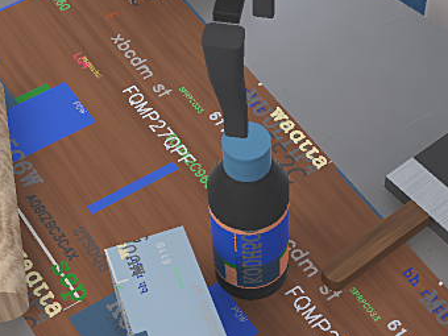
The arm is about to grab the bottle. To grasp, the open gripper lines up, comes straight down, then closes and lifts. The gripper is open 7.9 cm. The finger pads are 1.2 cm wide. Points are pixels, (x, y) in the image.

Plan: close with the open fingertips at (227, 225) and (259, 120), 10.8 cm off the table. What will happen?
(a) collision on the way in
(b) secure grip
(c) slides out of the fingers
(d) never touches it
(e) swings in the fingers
b
